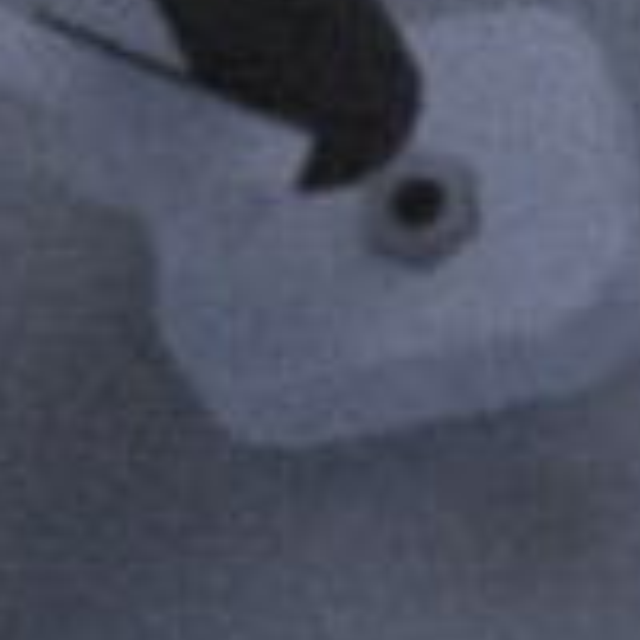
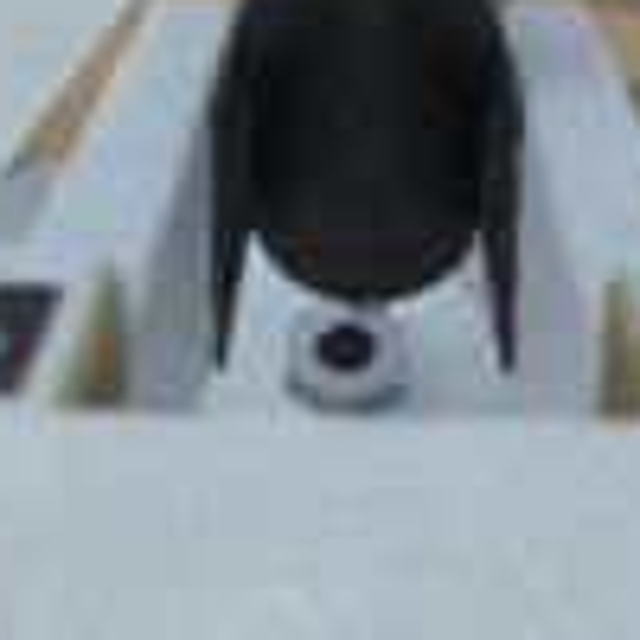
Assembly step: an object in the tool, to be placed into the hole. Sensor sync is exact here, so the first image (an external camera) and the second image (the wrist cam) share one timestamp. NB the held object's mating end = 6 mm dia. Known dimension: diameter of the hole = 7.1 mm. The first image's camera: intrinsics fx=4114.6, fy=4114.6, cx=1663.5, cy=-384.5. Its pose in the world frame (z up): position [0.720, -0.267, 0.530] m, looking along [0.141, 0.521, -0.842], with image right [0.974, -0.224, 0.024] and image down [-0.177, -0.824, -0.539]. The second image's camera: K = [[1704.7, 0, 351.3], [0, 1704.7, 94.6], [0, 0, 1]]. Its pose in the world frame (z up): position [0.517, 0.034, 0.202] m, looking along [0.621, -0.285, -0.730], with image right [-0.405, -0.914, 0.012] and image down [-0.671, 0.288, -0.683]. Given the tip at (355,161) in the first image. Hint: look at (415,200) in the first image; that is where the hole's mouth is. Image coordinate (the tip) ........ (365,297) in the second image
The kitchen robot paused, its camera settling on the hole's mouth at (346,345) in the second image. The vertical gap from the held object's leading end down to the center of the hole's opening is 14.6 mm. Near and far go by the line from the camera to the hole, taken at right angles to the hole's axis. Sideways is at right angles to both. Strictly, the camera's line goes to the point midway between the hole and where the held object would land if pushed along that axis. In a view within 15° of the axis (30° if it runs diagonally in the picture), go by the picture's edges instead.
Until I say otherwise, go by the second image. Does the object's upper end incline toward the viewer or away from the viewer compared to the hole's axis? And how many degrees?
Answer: 1° toward
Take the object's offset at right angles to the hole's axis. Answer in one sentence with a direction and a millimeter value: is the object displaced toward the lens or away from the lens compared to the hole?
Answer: It is displaced 3.6 mm toward the lens.
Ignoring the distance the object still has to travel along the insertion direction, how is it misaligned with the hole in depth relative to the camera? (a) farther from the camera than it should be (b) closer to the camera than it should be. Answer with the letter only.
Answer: b
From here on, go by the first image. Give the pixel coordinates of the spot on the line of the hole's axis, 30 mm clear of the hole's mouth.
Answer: (359,98)
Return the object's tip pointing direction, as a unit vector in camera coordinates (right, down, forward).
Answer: [-0.02, 0.55, 0.83]
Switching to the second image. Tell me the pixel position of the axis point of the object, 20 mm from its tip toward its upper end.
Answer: (366,183)
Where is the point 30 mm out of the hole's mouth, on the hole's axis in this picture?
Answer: (349,183)
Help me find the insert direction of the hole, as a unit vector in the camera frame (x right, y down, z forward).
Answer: [-0.01, 0.68, 0.73]
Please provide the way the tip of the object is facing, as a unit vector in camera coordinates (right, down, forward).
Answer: [0.00, 0.68, 0.74]
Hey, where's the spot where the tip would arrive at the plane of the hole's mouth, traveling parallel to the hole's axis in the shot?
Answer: (363,371)
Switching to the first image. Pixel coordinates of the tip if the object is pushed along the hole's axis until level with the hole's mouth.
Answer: (383,209)
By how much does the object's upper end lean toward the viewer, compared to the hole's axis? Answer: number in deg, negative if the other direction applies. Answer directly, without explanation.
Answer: -1
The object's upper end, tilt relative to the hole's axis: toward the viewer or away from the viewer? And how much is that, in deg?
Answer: 1° away
